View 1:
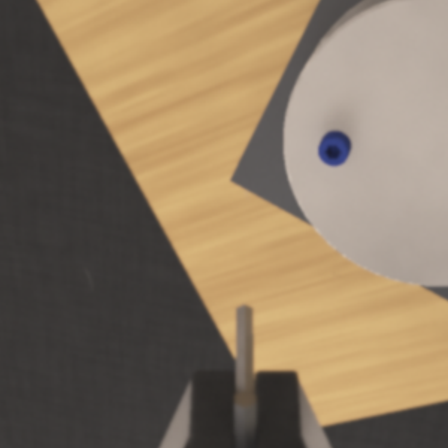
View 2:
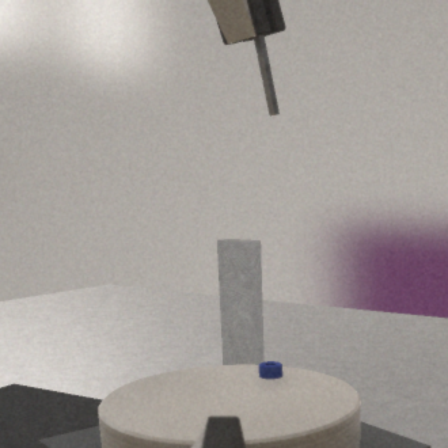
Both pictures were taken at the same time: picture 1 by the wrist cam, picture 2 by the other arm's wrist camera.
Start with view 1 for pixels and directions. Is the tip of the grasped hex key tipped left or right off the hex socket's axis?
left
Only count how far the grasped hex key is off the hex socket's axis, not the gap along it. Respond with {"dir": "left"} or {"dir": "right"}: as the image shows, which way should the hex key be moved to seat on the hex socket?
{"dir": "right"}
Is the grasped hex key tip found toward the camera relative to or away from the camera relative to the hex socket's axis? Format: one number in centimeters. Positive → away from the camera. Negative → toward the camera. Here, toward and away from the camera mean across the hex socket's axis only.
-0.08
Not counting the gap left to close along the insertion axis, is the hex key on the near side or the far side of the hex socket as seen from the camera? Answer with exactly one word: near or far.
near
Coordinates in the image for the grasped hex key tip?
(244, 311)
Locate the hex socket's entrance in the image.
(333, 152)
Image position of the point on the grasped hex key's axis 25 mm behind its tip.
(245, 421)
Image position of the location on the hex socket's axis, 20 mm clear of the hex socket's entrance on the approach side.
(315, 191)
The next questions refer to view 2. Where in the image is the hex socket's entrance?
(270, 363)
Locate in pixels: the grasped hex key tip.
(274, 114)
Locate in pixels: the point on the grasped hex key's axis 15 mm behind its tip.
(261, 52)
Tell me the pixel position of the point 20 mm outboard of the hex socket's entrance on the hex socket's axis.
(268, 296)
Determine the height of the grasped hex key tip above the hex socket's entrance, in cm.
6.87 cm
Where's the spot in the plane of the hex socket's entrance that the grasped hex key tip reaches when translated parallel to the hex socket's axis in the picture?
(279, 362)
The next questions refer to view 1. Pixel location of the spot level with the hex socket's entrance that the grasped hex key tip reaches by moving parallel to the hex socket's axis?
(322, 143)
